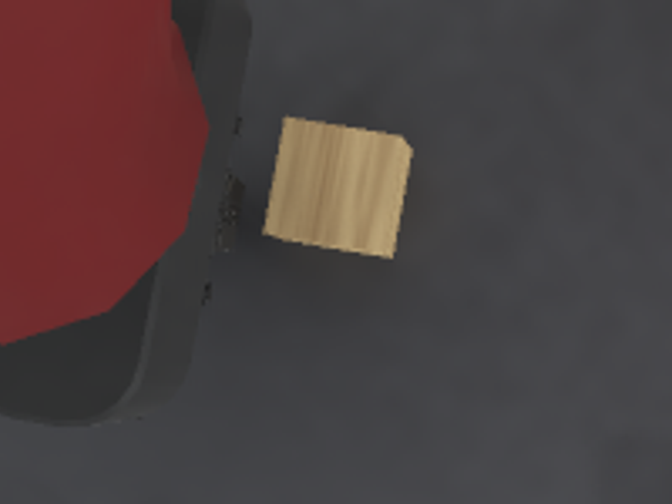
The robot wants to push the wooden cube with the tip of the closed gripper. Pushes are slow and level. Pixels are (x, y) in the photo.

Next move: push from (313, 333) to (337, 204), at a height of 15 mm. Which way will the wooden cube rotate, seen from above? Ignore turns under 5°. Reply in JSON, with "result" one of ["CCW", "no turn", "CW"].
{"result": "no turn"}
